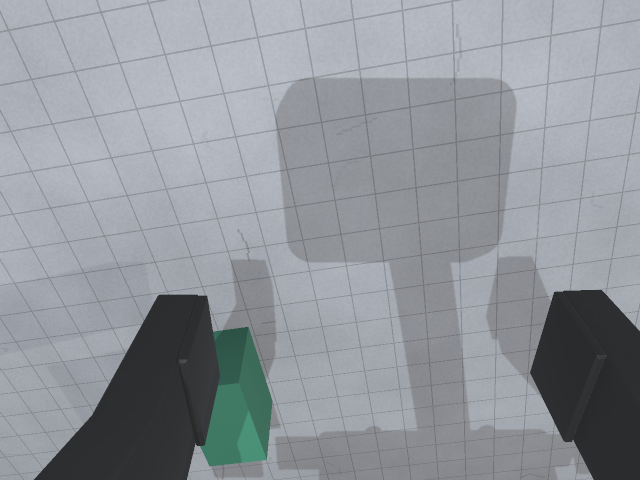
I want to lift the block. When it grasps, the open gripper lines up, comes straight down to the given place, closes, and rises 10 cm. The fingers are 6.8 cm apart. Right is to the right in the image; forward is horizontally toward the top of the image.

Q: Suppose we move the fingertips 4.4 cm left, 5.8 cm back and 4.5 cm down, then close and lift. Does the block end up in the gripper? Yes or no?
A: Yes
